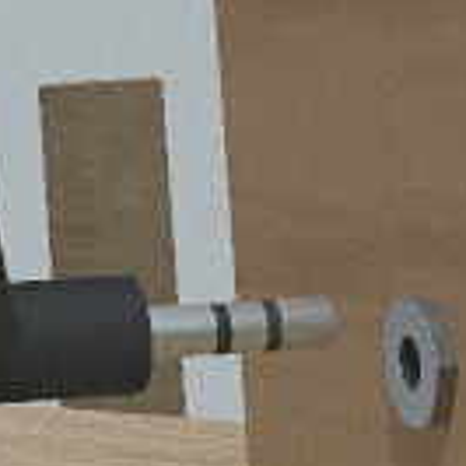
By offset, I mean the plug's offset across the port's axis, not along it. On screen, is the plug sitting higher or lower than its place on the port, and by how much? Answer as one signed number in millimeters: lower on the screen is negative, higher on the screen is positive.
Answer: +3.2 mm
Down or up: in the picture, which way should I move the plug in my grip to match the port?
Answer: down
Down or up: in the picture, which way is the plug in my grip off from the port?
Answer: up
